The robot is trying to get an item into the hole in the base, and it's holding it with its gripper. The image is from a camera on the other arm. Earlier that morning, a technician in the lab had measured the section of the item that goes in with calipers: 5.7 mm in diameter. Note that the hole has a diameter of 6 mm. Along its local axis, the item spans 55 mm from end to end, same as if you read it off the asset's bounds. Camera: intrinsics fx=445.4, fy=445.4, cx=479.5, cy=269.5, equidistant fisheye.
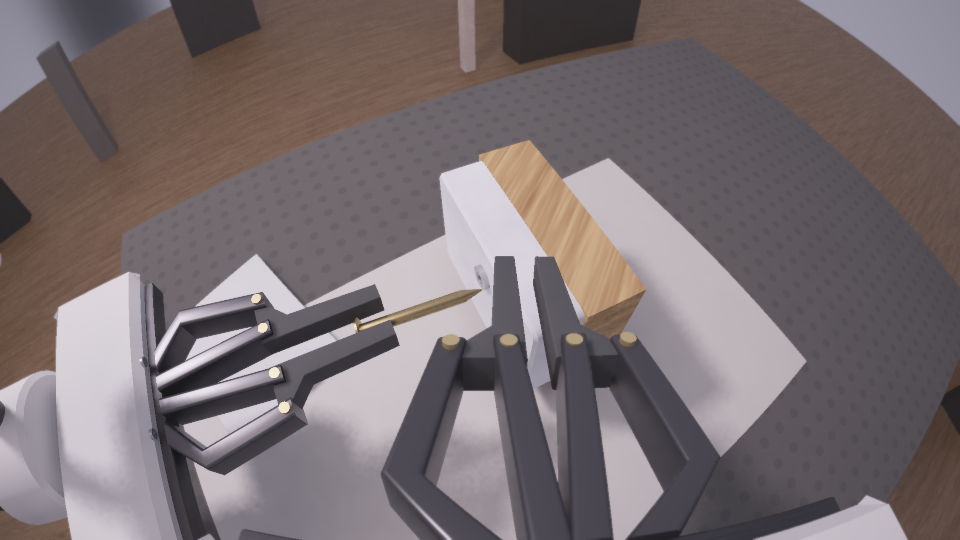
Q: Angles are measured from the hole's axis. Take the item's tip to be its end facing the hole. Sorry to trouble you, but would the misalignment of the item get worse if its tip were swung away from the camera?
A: No

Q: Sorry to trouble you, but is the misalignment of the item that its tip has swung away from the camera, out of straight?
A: No

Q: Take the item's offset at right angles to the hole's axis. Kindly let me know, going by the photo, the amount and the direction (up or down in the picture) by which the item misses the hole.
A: Down, 5.3 mm

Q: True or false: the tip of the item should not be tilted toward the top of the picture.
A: False

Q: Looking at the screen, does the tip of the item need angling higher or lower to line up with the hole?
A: Higher

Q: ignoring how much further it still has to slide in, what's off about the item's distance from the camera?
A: it's too close

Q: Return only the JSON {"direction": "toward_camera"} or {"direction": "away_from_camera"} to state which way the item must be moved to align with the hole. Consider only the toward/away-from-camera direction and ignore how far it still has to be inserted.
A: {"direction": "away_from_camera"}

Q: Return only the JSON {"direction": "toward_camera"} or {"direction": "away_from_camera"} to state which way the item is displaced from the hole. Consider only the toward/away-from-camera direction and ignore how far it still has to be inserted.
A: {"direction": "toward_camera"}
